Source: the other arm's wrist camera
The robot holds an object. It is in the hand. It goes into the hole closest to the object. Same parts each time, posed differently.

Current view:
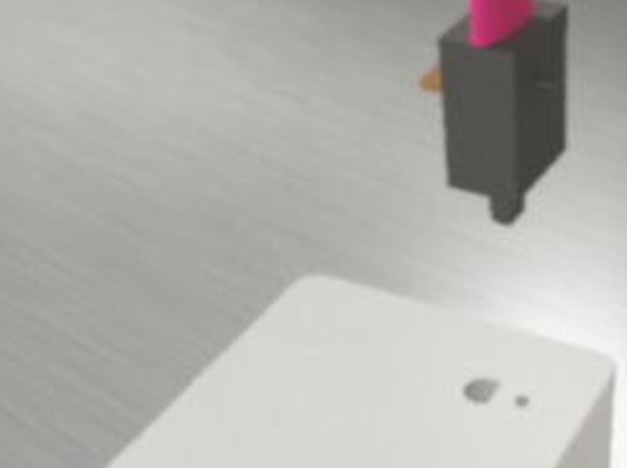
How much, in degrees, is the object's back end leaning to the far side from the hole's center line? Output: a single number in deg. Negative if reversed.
-1
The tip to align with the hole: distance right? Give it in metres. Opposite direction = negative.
-0.0037
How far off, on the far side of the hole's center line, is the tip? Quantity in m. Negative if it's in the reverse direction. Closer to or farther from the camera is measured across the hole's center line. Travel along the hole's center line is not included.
0.0030
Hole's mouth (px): x=483, y=390
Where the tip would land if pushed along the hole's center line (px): x=510, y=375

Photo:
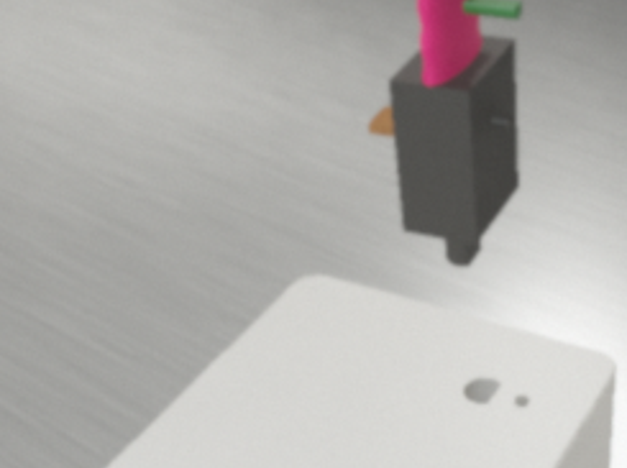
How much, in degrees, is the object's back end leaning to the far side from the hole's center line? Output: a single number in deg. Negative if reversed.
1
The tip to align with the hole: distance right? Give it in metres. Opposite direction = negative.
0.0017
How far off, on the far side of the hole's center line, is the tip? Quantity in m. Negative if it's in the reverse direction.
-0.0028
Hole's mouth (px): x=483, y=390
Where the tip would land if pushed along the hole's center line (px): x=470, y=404

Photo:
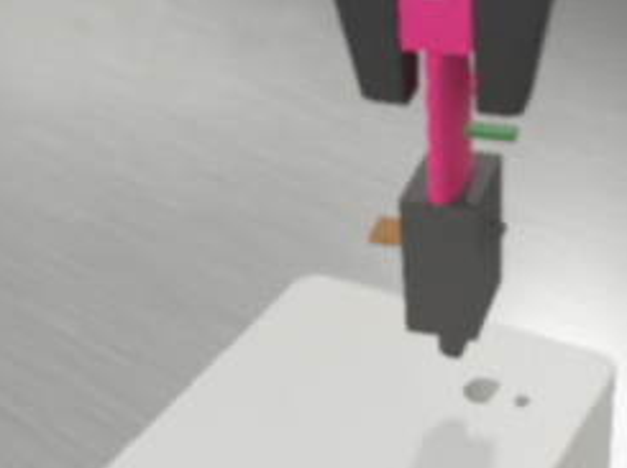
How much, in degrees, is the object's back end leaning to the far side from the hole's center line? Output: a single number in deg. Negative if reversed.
1
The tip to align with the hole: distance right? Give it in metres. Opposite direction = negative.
0.0034
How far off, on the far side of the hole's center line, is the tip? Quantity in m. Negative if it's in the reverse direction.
0.0003
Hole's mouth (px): x=483, y=390
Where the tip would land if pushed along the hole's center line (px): x=458, y=390

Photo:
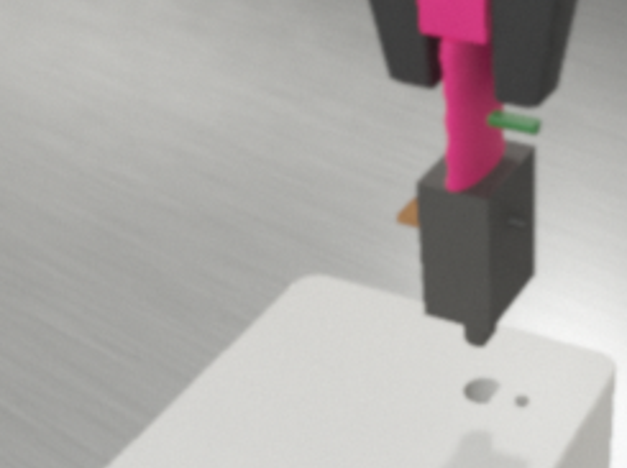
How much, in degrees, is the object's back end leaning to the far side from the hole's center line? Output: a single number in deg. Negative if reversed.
0
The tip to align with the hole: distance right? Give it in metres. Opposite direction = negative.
0.0000
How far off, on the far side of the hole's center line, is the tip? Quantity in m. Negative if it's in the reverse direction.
0.0000
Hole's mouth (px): x=483, y=390
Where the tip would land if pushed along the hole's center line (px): x=483, y=390

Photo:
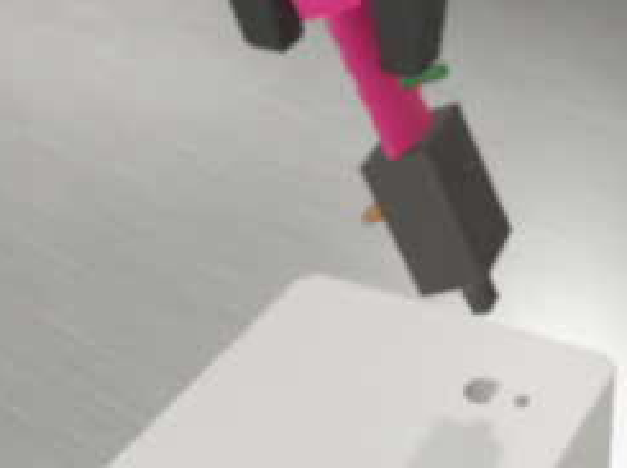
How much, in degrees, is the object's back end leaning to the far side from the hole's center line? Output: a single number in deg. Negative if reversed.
8
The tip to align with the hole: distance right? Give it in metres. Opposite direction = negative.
-0.0008
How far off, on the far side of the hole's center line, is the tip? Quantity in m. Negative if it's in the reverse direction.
0.0040
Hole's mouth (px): x=483, y=390
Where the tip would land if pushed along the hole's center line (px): x=489, y=371

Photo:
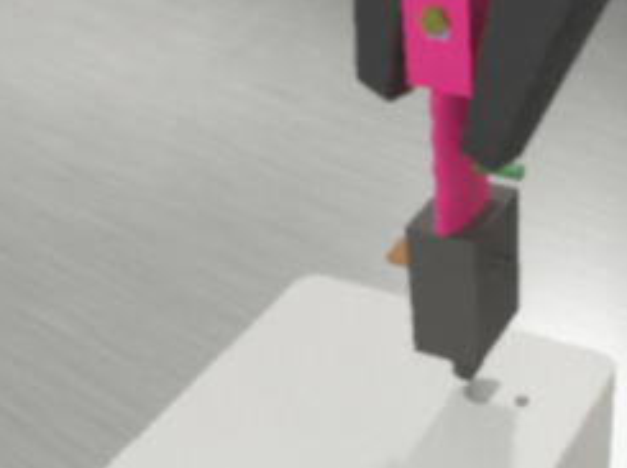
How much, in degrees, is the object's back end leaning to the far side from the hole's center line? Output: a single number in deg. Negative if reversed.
0
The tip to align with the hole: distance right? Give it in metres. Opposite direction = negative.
0.0018
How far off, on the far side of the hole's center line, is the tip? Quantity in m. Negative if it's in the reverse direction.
0.0017
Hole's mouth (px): x=483, y=390
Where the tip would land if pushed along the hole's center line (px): x=469, y=382

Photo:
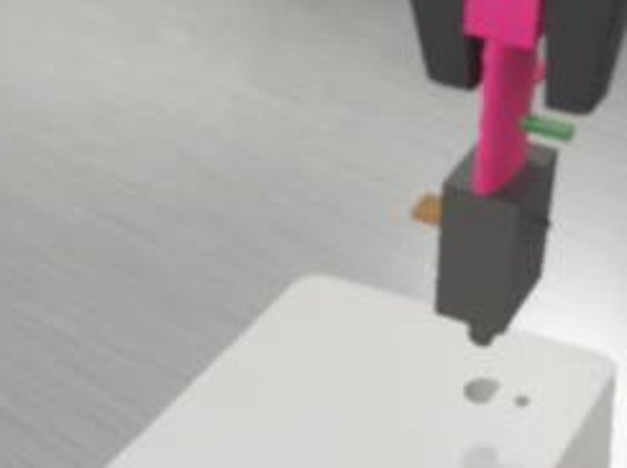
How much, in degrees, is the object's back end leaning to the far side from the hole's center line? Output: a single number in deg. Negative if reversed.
-2
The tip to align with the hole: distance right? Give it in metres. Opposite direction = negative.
-0.0005
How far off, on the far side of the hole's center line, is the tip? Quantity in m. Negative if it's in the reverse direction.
-0.0014
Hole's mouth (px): x=483, y=390
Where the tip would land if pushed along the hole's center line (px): x=487, y=397
